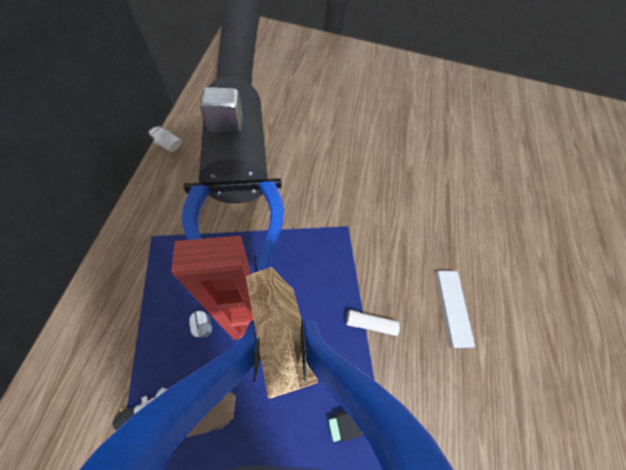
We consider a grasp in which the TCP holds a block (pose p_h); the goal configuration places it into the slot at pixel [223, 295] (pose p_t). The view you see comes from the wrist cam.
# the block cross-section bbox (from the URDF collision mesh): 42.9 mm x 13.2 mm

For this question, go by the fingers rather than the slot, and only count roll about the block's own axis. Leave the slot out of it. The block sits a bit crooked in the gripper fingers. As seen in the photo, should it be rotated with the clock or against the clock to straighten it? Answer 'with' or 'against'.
with

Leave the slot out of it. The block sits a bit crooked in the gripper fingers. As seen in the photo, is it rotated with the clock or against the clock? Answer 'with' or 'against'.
against

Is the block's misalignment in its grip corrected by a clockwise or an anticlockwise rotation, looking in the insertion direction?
Clockwise

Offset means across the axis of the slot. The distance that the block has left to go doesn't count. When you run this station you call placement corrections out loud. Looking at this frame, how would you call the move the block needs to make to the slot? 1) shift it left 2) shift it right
1

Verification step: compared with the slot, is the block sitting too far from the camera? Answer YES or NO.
NO

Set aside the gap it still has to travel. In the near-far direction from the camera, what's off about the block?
It's too near the camera.

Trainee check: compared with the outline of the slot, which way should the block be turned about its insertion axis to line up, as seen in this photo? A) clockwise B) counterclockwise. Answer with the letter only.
A

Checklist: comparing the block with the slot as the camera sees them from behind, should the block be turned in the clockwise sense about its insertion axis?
Yes

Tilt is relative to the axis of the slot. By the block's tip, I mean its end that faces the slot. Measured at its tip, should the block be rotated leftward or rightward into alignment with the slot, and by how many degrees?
Rightward, 7.9°

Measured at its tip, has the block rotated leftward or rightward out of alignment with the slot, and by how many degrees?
Leftward, 7.9°
